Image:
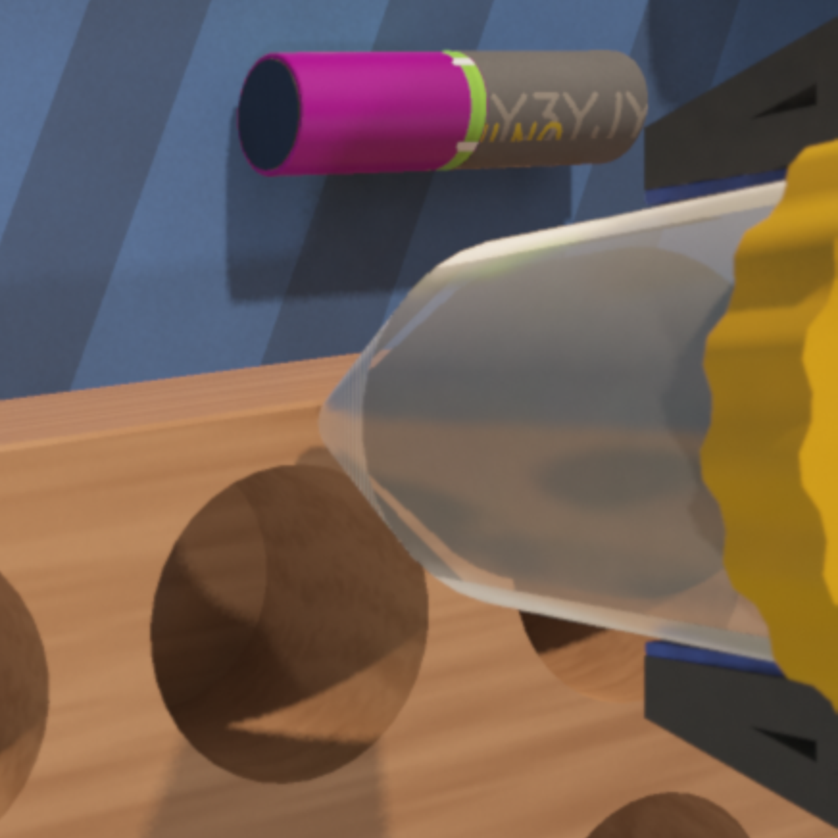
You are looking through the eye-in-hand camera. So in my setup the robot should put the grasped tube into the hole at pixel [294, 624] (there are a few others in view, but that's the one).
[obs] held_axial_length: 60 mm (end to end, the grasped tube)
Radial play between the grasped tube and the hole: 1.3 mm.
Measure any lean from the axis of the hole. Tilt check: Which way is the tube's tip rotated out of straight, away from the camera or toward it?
The tip is rotated 6° away from the camera.
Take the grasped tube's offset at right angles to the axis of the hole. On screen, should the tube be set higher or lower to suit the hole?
lower
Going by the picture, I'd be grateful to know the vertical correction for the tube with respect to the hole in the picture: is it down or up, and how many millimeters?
Down, 17.8 mm
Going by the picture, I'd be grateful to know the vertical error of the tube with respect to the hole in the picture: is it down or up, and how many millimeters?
Up, 17.8 mm
